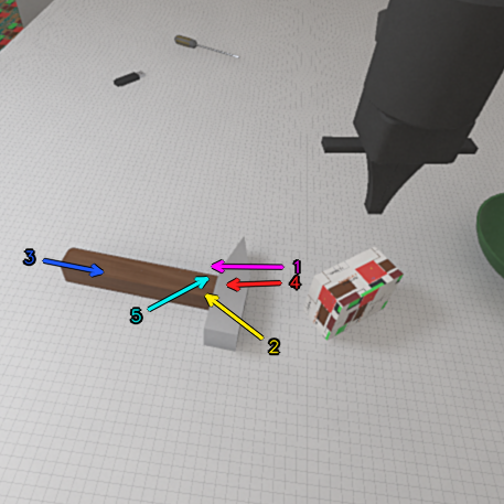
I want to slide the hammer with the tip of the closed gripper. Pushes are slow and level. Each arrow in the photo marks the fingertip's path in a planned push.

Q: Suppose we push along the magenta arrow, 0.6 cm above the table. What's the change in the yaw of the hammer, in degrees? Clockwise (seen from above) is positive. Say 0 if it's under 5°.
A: -35

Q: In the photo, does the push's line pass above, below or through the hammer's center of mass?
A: Above it

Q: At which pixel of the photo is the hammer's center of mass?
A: (222, 296)

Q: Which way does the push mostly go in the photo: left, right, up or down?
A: left

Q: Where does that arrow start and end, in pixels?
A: From (281, 267) to (213, 266)
